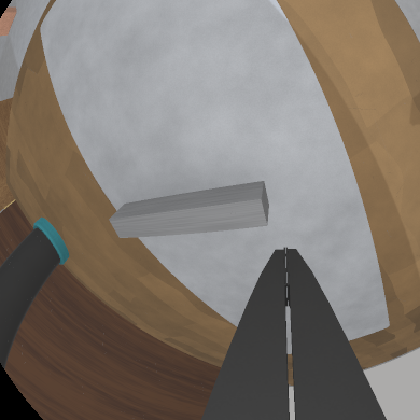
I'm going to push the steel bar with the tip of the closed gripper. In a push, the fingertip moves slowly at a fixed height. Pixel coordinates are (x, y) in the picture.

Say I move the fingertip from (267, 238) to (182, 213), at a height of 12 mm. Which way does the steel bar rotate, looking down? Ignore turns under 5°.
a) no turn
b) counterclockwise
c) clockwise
b
